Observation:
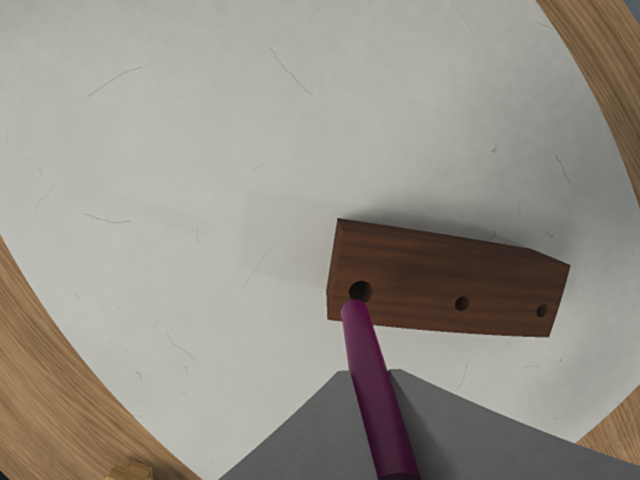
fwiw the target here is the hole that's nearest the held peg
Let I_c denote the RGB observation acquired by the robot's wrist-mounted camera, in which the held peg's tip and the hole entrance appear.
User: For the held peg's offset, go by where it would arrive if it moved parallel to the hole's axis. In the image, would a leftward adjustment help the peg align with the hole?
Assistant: No
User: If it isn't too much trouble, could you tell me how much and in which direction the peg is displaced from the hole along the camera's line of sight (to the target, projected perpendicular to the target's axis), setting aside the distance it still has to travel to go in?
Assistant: 1.3 mm toward the camera
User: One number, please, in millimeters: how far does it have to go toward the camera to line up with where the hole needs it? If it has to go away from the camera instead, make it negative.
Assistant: -1.3 mm
